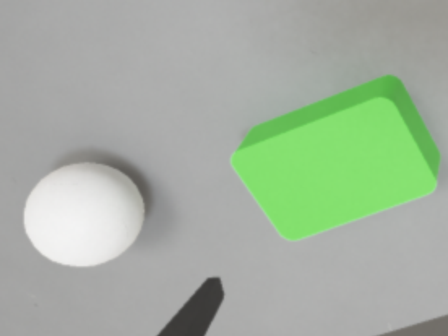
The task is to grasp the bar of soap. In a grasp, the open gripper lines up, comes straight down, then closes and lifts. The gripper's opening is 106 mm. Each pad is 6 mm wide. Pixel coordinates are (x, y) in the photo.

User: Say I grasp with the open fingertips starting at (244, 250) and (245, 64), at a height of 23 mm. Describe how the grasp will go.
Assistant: A finger catches its edge, and pushes it aside.
